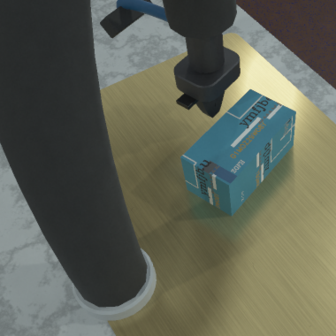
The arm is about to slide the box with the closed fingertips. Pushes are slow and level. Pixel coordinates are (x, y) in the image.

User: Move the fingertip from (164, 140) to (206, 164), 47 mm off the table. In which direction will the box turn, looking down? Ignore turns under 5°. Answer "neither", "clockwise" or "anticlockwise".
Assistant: anticlockwise
